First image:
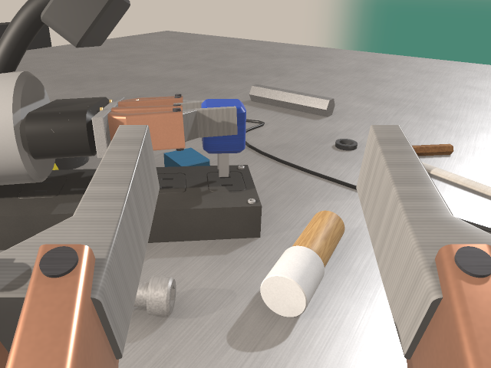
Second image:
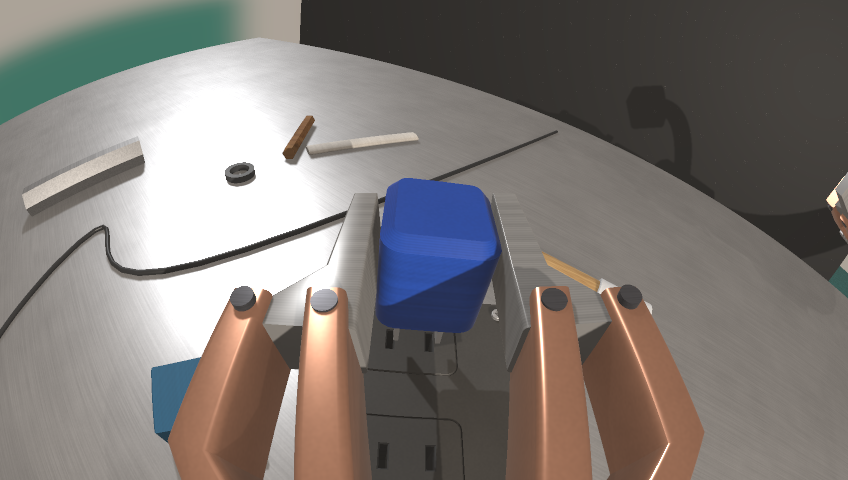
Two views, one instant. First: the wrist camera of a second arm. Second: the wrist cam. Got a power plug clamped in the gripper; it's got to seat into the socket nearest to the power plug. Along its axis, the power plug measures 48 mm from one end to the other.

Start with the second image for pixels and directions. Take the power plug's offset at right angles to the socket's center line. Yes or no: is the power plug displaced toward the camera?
Yes
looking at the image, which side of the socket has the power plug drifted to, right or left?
right
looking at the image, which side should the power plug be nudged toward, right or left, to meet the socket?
left
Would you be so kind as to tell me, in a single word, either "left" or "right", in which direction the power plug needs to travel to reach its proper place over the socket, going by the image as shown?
left
